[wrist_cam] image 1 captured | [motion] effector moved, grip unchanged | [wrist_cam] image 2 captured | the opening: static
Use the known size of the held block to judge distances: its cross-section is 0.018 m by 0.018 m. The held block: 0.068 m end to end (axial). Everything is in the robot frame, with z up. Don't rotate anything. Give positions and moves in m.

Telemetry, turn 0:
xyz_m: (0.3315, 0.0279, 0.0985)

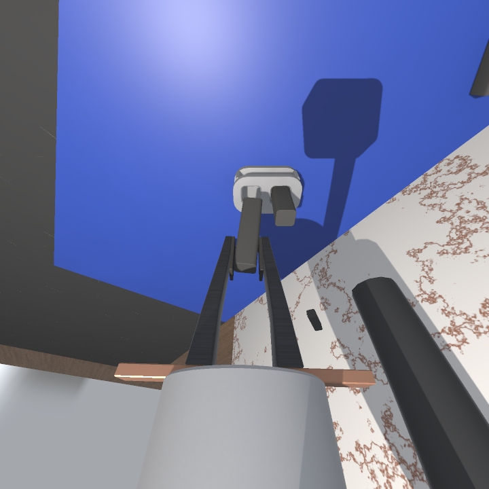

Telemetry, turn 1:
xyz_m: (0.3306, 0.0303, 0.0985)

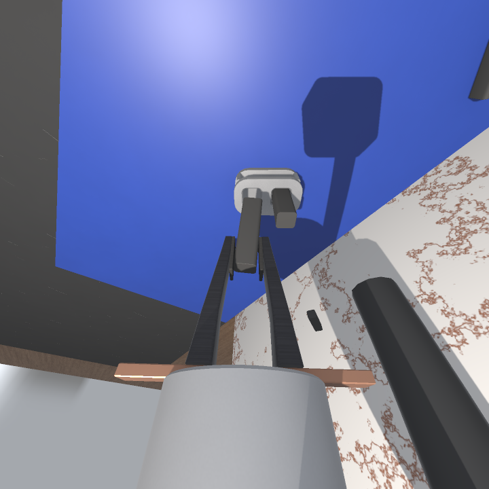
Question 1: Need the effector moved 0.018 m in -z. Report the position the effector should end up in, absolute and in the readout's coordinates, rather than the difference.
(0.3306, 0.0303, 0.0805)
